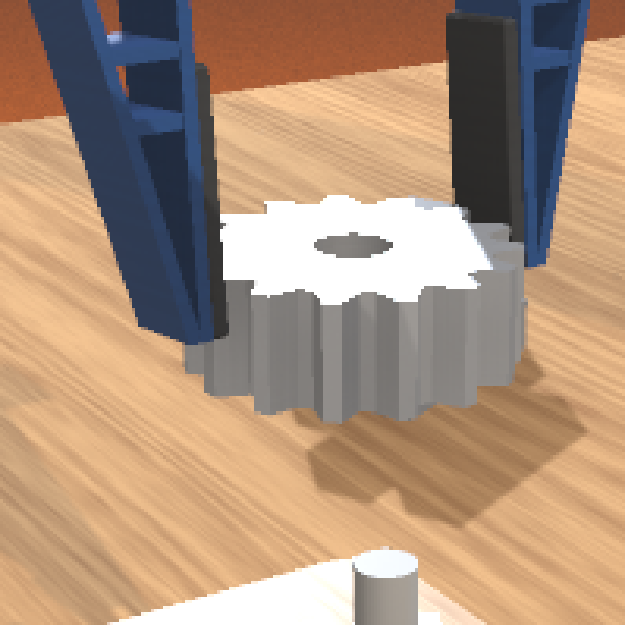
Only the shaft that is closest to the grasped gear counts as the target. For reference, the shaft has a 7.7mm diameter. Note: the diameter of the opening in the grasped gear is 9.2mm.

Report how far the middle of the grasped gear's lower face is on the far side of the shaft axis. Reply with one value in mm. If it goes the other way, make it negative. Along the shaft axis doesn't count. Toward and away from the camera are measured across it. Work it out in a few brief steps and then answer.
Bottom at (353, 358), shaft at (385, 563)
Gap along the axis ≈ 25.1 mm
Pushed straight on, it lands at (353, 553)
Its miss has a component of 9.9 px farther from the camera
Scale that way ≈ 3.75 px/mm
Offset = 9.9 / 3.75 = 2.6 mm
=> +2.6

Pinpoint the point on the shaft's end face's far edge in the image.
(385, 548)

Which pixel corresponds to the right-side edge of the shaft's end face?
(418, 563)

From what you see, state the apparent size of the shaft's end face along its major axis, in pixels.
65 px

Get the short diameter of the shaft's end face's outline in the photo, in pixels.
29 px

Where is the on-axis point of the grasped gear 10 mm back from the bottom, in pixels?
(353, 276)

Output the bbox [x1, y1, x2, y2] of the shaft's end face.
[353, 548, 418, 577]

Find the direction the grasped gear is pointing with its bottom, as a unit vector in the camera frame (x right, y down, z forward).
[-0.01, 0.94, 0.35]

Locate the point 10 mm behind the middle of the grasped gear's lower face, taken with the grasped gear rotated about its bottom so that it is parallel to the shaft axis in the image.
(353, 276)
